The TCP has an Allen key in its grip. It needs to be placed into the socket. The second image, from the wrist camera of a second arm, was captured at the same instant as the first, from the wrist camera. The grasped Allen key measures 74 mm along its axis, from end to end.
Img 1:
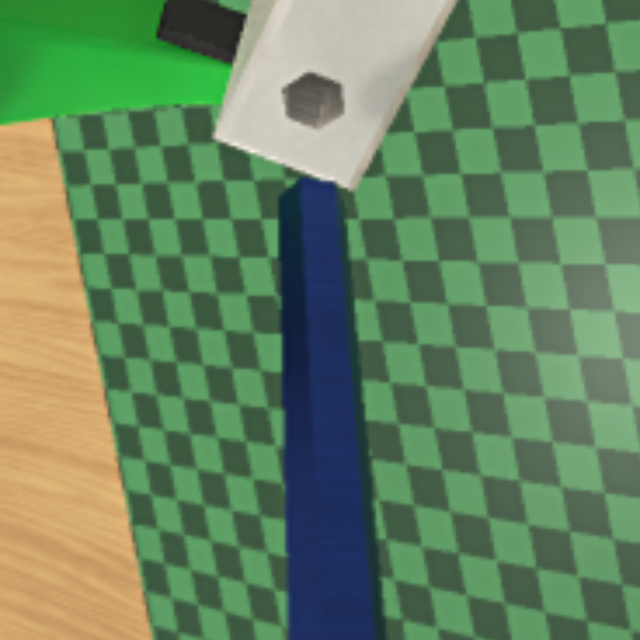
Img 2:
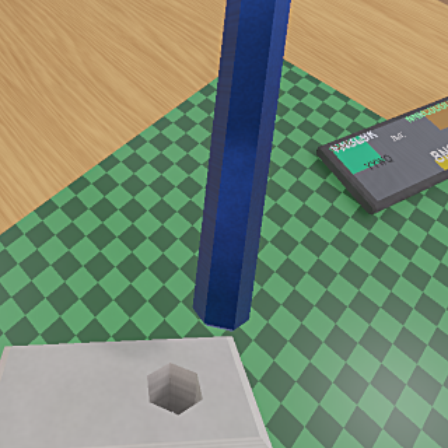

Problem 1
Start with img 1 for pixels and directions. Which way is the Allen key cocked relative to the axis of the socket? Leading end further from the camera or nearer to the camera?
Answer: Nearer

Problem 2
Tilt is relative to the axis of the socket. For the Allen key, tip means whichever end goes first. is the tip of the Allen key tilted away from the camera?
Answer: no

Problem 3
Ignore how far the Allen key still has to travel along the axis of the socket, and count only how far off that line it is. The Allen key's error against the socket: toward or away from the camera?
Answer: Away

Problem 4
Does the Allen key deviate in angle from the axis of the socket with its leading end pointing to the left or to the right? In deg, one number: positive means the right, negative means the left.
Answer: -7

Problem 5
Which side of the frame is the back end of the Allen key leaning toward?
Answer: Right

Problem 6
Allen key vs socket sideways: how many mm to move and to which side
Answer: 0.8 mm, left

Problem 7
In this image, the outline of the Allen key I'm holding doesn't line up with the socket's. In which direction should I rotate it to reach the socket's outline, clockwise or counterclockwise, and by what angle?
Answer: Clockwise, 12°.
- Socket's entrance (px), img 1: x=313, y=100
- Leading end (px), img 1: x=311, y=197
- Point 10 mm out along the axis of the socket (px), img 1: x=305, y=166
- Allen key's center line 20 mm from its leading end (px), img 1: x=324, y=406
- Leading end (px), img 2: x=220, y=316
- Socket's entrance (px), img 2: x=174, y=387
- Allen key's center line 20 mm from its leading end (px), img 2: x=242, y=131
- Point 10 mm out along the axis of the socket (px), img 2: x=176, y=308
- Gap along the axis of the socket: 6.7 mm
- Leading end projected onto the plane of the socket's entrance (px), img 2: x=216, y=365
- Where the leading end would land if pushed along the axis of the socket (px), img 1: x=316, y=152
